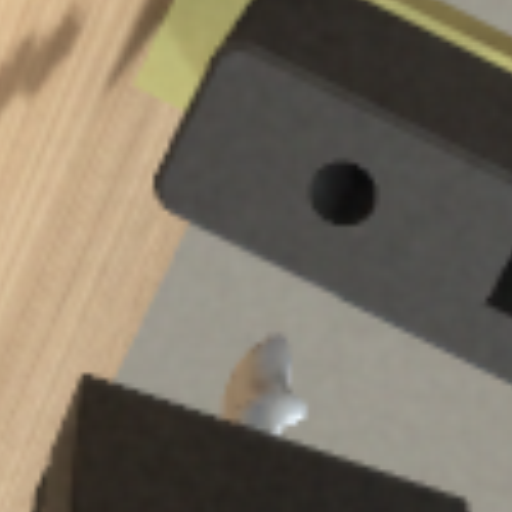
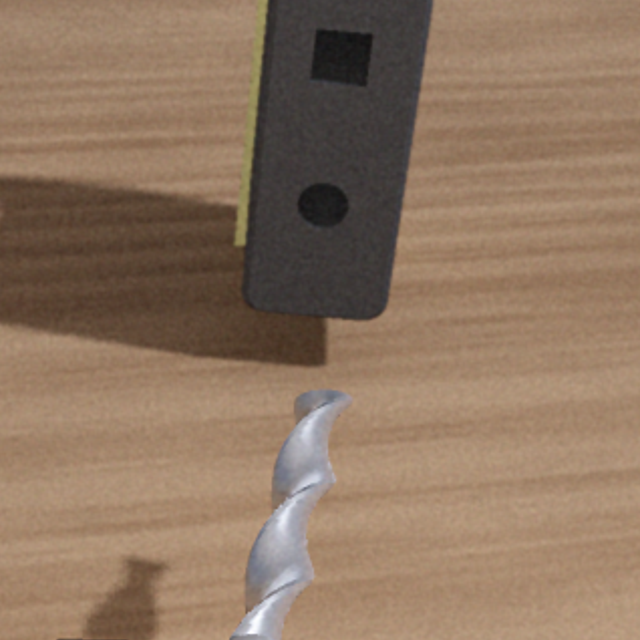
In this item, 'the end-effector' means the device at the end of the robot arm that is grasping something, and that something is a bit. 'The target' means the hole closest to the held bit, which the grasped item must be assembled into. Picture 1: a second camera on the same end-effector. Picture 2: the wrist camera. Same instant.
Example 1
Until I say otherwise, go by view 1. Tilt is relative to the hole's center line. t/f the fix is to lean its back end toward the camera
false
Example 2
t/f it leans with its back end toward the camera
true
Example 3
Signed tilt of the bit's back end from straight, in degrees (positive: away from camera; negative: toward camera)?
-8°
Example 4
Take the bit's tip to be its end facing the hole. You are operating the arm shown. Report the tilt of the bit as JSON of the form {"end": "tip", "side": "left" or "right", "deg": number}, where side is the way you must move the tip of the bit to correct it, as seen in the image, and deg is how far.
{"end": "tip", "side": "right", "deg": 3}
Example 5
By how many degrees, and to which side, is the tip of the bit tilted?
3° to the left
